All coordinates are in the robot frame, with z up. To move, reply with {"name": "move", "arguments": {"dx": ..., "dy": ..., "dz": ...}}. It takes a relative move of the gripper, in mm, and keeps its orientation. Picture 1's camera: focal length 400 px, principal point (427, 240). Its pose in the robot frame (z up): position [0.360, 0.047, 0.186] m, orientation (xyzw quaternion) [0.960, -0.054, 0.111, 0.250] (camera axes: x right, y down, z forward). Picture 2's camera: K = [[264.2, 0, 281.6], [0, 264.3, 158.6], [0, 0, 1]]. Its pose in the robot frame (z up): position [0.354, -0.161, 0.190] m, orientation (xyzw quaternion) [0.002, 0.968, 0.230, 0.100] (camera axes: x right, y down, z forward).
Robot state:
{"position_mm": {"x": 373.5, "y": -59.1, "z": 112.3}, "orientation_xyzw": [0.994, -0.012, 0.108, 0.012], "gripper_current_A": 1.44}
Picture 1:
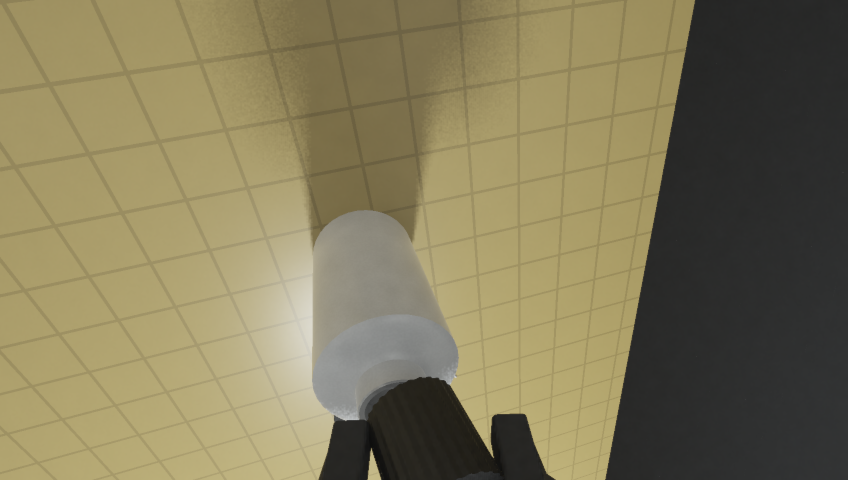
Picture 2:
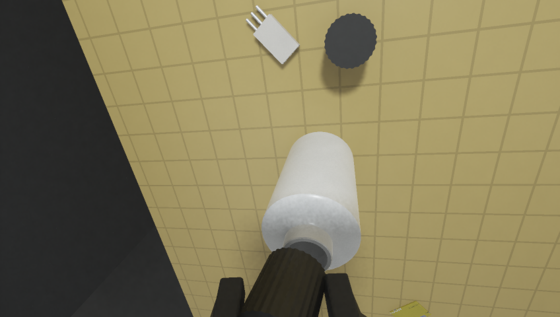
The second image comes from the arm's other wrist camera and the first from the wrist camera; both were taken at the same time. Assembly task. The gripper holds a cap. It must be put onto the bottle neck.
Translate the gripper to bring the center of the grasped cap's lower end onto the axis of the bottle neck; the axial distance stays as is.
{"name": "move", "arguments": {"dx": -4.1, "dy": -3.6, "dz": 0.0}}
